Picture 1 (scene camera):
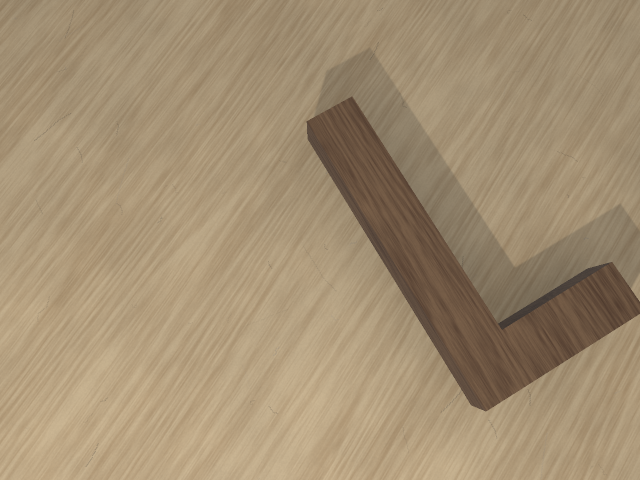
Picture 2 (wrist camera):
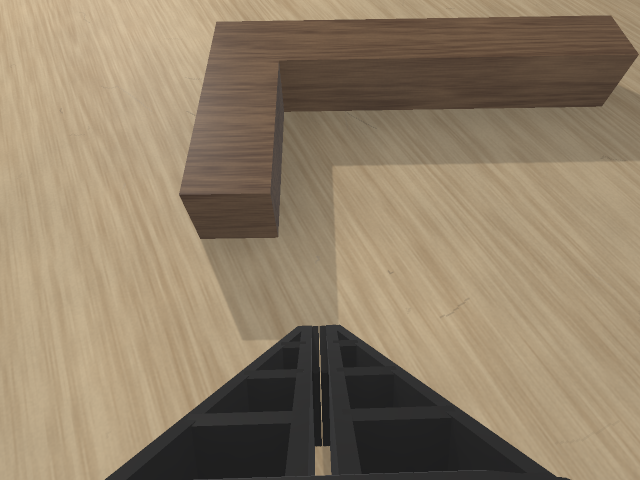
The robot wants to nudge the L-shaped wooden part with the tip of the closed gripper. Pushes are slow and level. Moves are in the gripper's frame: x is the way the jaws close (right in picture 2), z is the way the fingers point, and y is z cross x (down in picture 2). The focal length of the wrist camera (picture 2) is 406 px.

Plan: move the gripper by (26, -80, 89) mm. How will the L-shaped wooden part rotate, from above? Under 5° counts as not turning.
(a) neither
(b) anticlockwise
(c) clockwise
a
